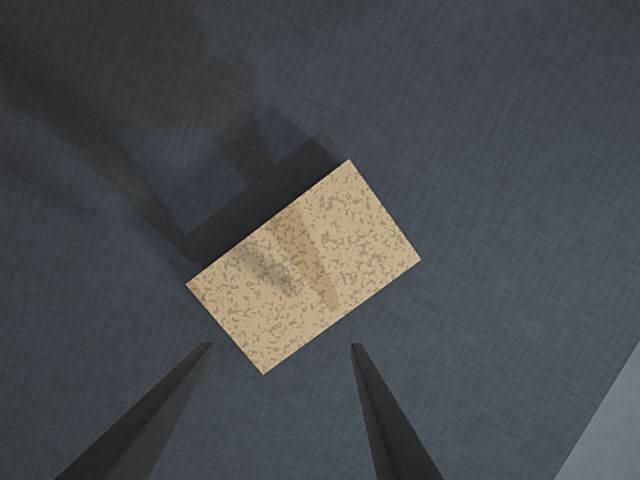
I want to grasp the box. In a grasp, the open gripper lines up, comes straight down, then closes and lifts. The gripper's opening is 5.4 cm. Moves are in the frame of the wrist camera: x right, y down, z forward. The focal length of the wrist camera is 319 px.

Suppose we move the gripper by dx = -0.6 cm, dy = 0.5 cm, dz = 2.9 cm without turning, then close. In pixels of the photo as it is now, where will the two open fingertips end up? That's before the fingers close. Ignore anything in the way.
(221, 338) and (333, 338)

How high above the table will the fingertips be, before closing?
1.5 cm

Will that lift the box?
No.
